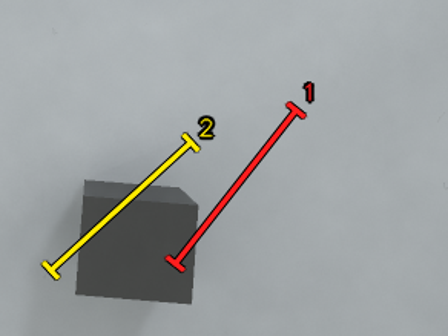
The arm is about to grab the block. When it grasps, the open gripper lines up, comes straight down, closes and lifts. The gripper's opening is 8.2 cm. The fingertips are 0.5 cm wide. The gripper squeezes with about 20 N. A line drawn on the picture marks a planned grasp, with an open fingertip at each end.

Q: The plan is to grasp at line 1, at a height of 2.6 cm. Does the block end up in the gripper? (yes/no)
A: no
